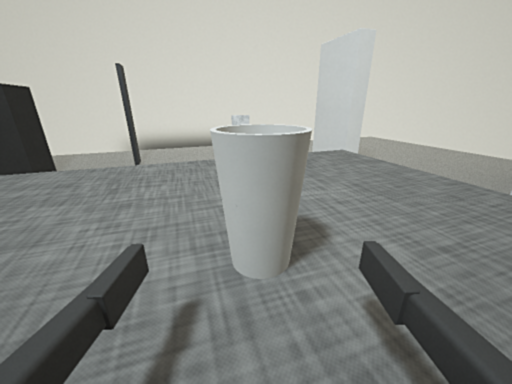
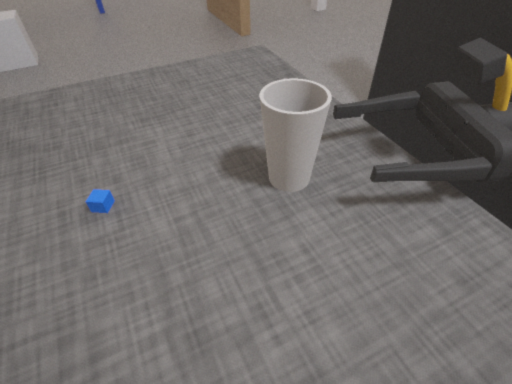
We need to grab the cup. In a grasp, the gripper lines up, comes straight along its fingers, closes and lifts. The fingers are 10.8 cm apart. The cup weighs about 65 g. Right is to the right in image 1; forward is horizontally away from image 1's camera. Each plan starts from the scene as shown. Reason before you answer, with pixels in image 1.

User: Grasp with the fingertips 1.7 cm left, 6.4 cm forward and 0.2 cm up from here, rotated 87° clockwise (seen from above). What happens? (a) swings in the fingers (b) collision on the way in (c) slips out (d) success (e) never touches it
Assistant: Open fingertips: (233, 180) and (228, 241)
Their height above the table: 5.4 cm
Way in: clear.
The fingers overlap it by 0.8 cm from their tips.
They meet a corner or a slope.
That's too steep for friction to hold.
Answer: c

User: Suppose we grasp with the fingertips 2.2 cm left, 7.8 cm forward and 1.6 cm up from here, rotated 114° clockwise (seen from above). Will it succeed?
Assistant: Open fingertips: (182, 204) and (254, 163)
Their height above the table: 6.7 cm
Way in: clear.
The fingers overlap it by 0.2 cm from their tips.
They meet a corner or a slope.
That's too steep for friction to hold.
Answer: No

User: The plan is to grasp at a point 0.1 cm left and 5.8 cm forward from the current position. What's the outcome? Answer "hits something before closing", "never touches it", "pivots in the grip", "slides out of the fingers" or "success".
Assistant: Open fingertips: (180, 208) and (326, 207)
Their height above the table: 5.1 cm
Way in: clear.
The fingers overlap it by 2.2 cm from their tips.
Width at the pads: 5.5 cm
Once gripped, the pads press on it about 20° from head-on.
Weight: about 65 g
Center of mass: (260, 202)
The pads can hold that.
Answer: success

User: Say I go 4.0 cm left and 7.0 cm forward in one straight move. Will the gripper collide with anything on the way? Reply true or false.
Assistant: Path of the gripper's tip: (254, 256) to (204, 201)
Height above the table: 5.1 cm to 5.1 cm
After 5.4 cm, a finger hits the cup at (294, 204).
Answer: true

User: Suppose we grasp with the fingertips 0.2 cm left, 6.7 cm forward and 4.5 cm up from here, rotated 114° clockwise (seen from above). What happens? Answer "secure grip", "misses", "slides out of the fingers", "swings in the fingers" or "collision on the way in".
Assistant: Open fingertips: (207, 160) and (275, 134)
Their height above the table: 9.7 cm
Way in: clear.
The fingers overlap it by 2.7 cm from their tips.
Width at the pads: 6.4 cm
Once gripped, the pads press on it about 20° from head-on.
Weight: about 65 g
Center of mass: (260, 202)
The pads can hold that.
Answer: secure grip

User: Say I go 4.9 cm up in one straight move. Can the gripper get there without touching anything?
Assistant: Path of the gripper's tip: (254, 256) to (253, 160)
Height above the table: 5.1 cm to 10.1 cm
Nothing is in the way.
Answer: Yes

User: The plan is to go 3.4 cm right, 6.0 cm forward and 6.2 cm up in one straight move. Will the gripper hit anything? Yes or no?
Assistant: Path of the gripper's tip: (254, 256) to (306, 120)
Height above the table: 5.1 cm to 11.3 cm
After 7.9 cm, a finger hits the cup at (213, 131).
Answer: Yes

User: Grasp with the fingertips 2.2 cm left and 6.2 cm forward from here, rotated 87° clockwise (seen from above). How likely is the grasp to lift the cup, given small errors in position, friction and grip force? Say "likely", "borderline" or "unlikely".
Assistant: Open fingertips: (229, 182) and (220, 246)
Their height above the table: 5.1 cm
Way in: clear.
The fingers overlap it by 0.3 cm from their tips.
They only catch its edge, so the first finger pushes it aside.
Answer: unlikely
